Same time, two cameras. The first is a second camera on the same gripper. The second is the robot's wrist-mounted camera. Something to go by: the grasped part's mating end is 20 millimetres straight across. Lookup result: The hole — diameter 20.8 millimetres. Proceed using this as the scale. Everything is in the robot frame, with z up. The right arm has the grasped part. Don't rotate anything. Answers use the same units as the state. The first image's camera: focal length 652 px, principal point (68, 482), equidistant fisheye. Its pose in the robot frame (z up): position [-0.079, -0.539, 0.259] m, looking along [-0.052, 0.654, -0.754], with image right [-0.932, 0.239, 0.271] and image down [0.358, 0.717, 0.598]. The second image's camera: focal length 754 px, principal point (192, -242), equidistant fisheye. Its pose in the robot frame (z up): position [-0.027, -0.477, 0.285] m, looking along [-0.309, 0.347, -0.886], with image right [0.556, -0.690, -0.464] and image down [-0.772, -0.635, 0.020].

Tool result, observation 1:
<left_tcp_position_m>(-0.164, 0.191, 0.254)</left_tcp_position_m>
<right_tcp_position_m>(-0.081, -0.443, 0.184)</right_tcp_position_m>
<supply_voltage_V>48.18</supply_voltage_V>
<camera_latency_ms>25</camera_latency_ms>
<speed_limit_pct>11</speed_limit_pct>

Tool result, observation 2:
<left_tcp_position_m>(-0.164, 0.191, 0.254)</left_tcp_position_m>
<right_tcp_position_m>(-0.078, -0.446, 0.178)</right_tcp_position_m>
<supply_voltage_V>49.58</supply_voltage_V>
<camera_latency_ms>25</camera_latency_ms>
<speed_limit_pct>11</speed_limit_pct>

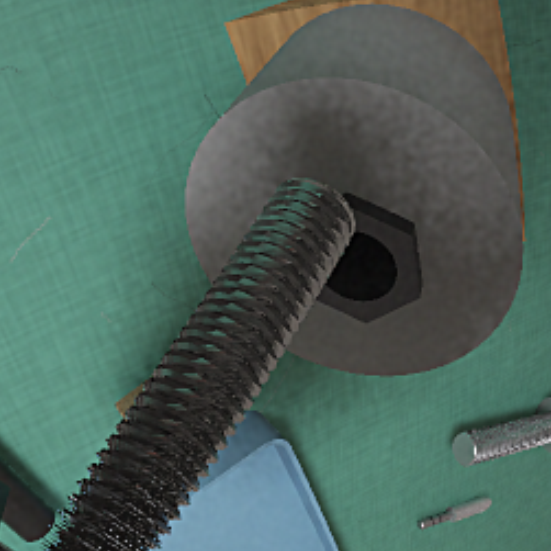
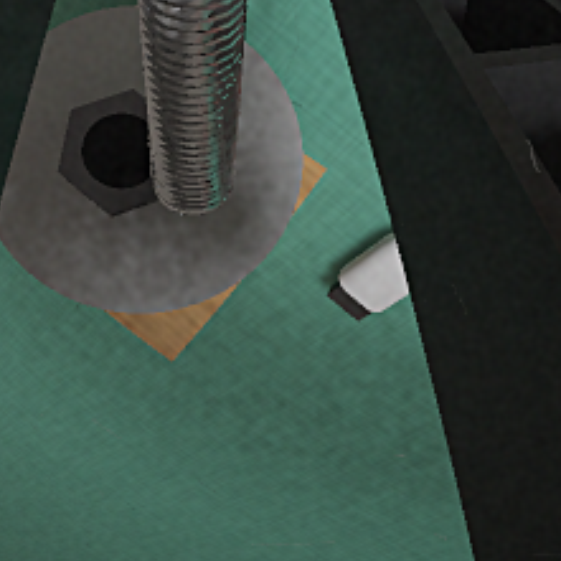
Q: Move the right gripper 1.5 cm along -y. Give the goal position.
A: (-0.078, -0.461, 0.178)

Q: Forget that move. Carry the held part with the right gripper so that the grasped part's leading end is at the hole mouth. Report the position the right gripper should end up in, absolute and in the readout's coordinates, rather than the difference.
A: (-0.090, -0.428, 0.176)
